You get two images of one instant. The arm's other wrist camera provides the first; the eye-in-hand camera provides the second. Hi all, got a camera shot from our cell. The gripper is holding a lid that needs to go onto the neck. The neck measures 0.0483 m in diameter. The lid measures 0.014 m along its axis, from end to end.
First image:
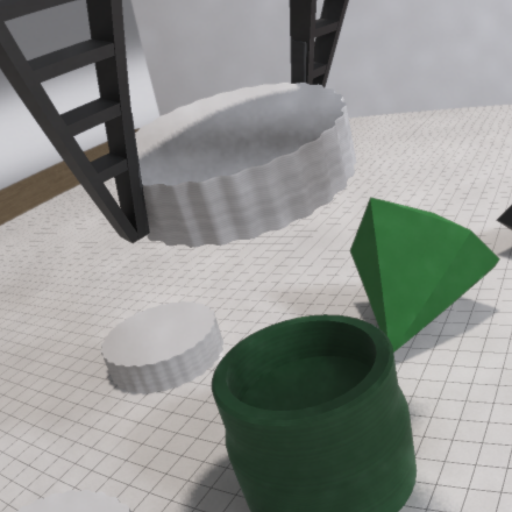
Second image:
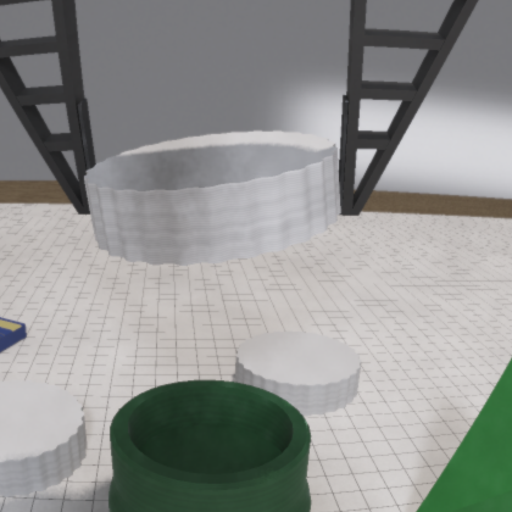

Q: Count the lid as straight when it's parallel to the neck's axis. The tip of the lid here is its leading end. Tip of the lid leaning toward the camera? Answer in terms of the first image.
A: No
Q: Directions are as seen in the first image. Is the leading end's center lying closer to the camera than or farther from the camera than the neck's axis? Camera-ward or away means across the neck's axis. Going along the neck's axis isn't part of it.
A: farther
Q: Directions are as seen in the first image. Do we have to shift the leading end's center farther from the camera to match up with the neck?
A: no
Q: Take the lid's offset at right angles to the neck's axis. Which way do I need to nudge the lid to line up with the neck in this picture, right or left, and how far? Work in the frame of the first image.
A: Right, 3.2 mm
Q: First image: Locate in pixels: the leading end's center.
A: x=241, y=180
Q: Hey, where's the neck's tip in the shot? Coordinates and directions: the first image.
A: x=300, y=361
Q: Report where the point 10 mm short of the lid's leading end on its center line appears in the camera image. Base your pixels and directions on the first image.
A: x=229, y=140
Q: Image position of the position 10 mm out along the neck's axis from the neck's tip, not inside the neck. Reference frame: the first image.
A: x=292, y=328
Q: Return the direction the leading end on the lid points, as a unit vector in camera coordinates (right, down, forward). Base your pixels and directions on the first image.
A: [0.20, 0.84, 0.51]
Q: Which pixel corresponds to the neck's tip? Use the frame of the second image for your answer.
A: x=210, y=424
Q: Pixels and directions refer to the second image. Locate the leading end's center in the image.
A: x=217, y=217
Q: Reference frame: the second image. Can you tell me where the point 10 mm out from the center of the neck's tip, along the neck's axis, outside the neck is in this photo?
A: x=211, y=388
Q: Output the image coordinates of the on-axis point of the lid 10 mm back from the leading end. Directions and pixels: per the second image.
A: x=211, y=172
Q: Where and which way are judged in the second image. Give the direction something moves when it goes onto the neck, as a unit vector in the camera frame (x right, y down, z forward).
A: [-0.07, 0.96, 0.28]
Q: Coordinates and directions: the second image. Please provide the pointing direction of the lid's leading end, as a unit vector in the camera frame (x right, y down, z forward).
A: [0.07, 0.92, 0.38]
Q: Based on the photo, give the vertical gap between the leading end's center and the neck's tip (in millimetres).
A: 49.3
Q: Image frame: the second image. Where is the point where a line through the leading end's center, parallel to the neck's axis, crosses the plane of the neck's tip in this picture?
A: x=210, y=415
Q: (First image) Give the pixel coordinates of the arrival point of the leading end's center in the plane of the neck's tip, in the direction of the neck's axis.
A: x=286, y=358
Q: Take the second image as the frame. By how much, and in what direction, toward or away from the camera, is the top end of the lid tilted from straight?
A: 5° toward the camera
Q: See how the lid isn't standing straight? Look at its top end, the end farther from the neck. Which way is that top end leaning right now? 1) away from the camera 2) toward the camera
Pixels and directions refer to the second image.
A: 2
